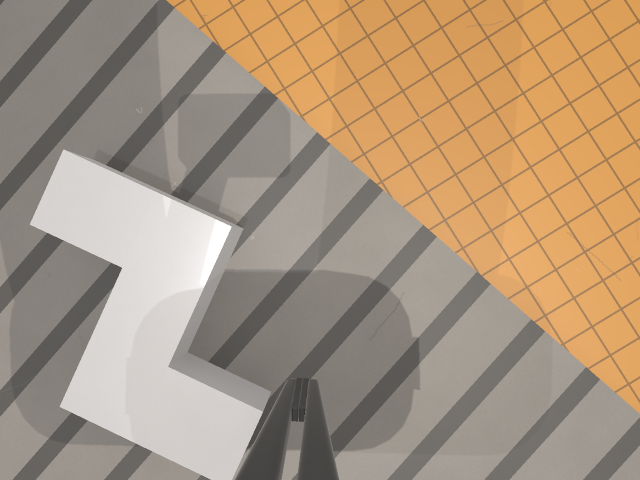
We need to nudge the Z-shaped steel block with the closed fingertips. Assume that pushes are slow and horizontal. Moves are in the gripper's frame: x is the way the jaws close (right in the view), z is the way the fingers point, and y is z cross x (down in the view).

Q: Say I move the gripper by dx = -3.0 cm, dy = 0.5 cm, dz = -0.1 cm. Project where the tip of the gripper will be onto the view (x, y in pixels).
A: (212, 397)

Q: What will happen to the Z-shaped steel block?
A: It slides, and turns clockwise by about 10° (seen from above).
